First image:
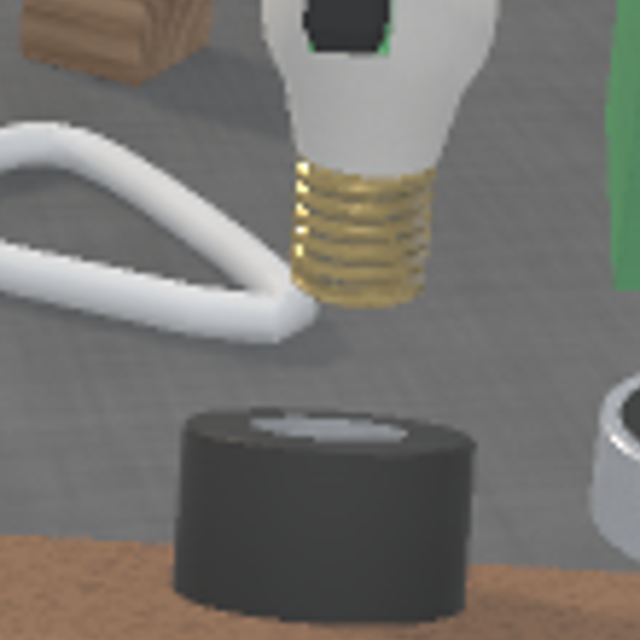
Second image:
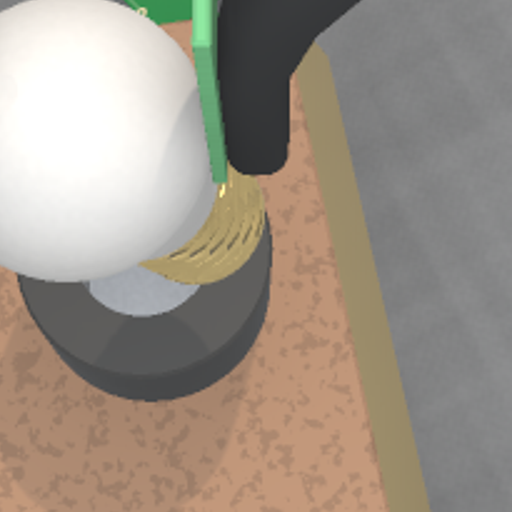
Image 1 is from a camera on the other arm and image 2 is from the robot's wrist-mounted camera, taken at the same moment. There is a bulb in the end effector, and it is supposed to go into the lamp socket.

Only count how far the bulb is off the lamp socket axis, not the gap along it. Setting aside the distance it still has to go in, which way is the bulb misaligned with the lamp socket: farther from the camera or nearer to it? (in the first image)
Farther
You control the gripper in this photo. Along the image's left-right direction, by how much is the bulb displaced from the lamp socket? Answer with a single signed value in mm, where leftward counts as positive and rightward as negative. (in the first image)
-2 mm
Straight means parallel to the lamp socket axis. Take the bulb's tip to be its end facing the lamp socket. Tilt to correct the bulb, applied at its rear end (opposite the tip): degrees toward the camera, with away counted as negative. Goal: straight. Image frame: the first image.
-20°
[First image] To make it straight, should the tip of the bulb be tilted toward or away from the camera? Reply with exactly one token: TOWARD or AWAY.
TOWARD
